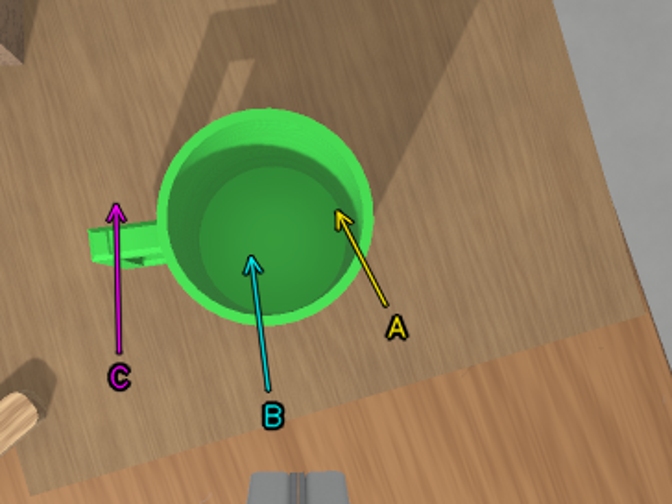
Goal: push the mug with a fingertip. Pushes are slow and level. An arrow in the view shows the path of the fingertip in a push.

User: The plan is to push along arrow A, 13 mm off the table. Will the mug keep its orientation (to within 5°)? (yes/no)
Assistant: no
